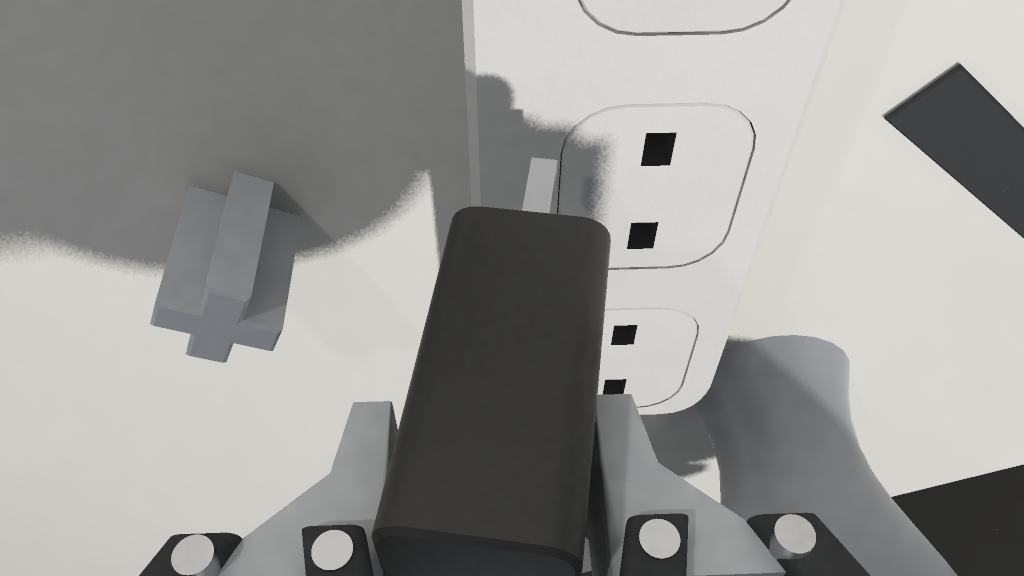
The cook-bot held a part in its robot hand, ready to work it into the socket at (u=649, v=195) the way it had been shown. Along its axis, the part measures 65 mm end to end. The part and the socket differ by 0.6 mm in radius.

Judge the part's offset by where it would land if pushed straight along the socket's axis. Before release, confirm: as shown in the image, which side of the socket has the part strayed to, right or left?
Left
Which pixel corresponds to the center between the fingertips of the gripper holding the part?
(494, 440)
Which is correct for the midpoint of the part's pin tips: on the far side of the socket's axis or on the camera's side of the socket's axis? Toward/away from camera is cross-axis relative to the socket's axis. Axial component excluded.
Camera's side
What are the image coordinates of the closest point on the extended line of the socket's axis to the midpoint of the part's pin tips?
(659, 242)
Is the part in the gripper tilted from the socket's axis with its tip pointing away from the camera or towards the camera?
Away
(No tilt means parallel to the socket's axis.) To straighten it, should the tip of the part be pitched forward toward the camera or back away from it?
The tip should be pitched forward toward the camera.
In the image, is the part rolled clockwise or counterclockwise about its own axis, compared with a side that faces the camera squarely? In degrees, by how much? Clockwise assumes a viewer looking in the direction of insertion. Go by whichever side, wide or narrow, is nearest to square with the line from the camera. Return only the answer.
Counterclockwise, 4.5°
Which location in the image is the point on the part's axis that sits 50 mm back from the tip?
(497, 496)
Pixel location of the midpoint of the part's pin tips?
(542, 220)
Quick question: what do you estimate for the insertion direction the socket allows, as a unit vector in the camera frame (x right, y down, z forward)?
[-0.04, -0.78, 0.63]
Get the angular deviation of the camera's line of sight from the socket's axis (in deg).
46.1°
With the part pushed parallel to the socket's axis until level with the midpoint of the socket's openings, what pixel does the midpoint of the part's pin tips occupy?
(538, 171)
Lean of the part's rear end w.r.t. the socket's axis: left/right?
Left
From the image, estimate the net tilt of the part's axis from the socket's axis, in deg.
10.0°
